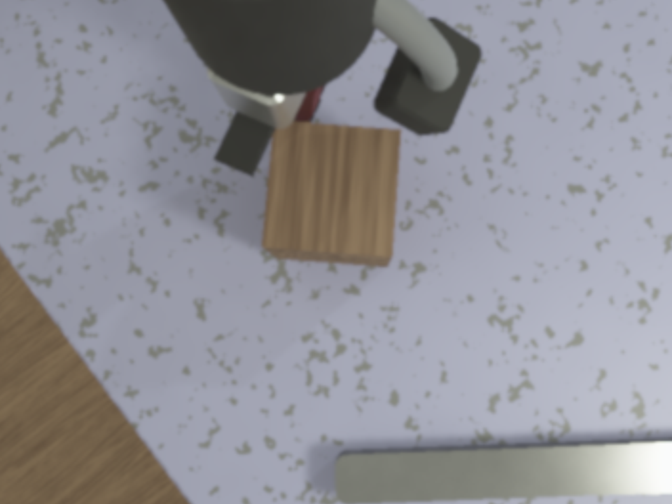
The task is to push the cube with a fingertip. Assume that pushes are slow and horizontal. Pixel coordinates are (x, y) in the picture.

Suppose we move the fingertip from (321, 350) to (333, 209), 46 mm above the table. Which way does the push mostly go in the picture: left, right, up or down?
up

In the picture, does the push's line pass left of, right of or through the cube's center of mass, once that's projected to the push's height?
Through it

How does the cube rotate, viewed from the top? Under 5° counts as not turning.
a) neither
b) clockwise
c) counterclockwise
a
